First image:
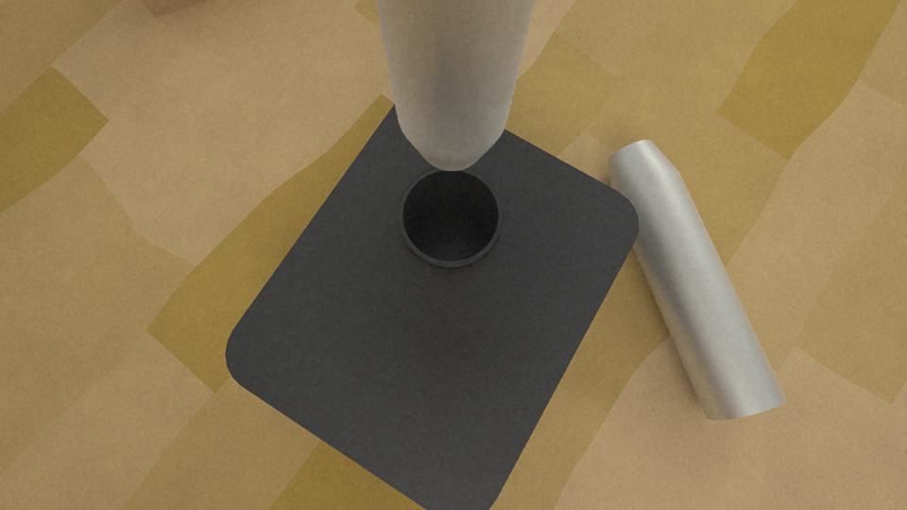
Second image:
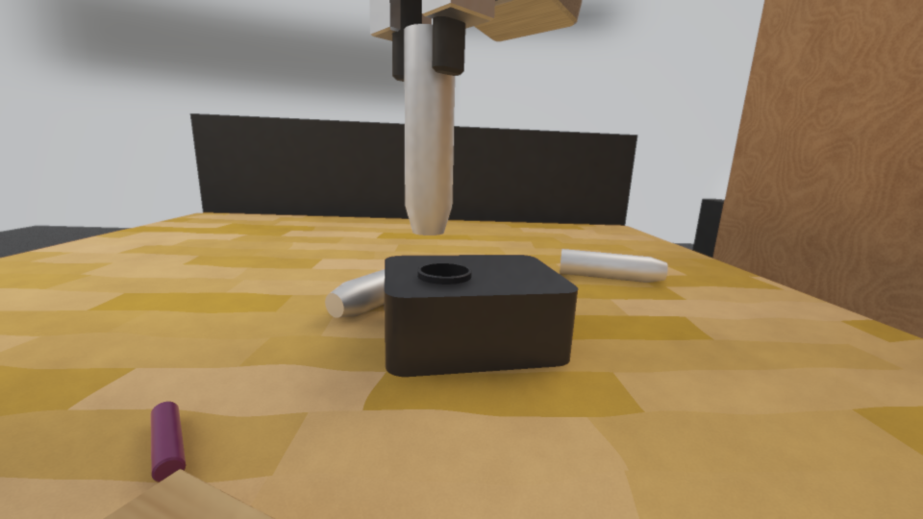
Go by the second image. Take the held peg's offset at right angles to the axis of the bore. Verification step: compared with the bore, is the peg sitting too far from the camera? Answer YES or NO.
NO
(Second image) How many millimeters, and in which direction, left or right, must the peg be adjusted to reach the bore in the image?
9 mm, right
